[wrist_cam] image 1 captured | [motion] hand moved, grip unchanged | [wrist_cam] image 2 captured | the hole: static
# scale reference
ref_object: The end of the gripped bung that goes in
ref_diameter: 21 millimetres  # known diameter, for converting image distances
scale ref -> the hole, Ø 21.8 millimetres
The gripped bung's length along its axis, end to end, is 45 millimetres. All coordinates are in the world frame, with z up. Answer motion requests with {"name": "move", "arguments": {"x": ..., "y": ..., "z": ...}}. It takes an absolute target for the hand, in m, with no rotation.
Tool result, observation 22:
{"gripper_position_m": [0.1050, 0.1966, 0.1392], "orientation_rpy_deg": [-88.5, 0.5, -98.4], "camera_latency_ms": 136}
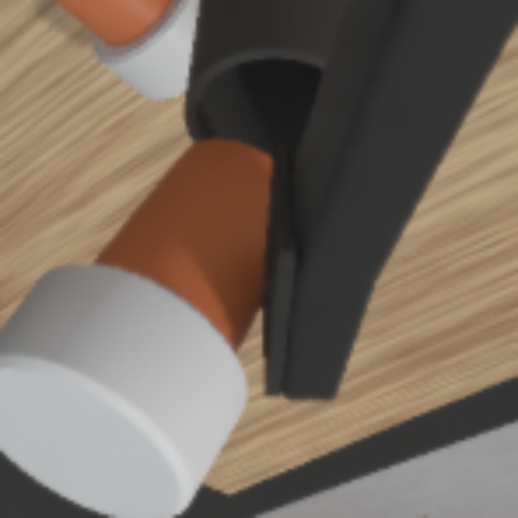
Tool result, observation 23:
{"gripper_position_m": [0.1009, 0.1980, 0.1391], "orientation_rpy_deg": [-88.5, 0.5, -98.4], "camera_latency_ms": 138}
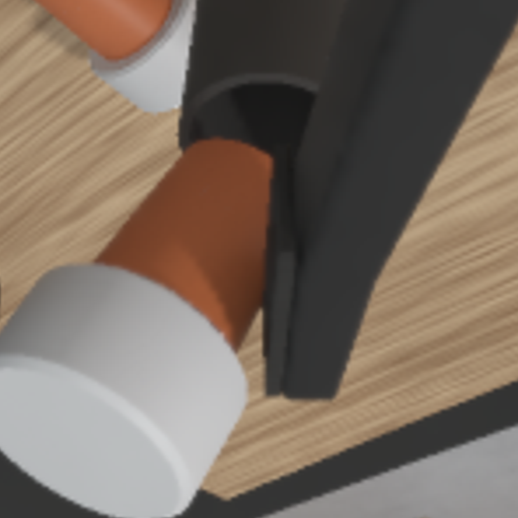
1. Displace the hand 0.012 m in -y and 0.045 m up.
{"name": "move", "arguments": {"x": 0.1009, "y": 0.1860, "z": 0.1841}}
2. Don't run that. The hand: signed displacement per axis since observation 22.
[-0.0041, 0.0014, -0.0001]
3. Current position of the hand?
[0.1009, 0.1980, 0.1391]
